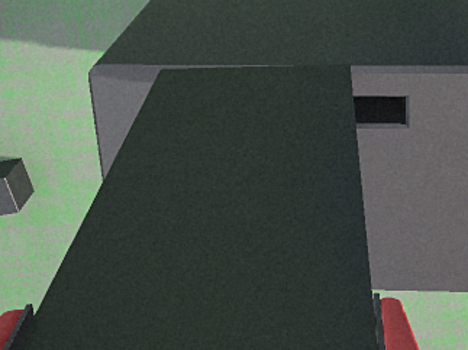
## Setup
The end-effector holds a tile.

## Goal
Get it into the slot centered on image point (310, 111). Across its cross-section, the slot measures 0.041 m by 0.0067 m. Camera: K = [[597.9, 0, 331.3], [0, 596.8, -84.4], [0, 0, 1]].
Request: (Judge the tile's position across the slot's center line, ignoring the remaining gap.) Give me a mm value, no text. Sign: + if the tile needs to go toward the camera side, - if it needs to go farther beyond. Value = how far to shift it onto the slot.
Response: -6.1
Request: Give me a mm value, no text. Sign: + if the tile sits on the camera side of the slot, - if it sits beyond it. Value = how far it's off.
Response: 6.1
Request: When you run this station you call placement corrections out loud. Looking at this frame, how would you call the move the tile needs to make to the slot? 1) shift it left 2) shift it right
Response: 2
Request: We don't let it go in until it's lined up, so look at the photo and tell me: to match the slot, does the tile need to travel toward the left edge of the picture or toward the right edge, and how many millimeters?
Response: Toward the right edge, 13.0 mm
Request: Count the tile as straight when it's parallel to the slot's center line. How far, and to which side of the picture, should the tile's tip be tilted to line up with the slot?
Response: 4° to the right
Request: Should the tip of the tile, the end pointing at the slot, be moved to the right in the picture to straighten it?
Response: Yes
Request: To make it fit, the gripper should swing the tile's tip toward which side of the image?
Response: Right
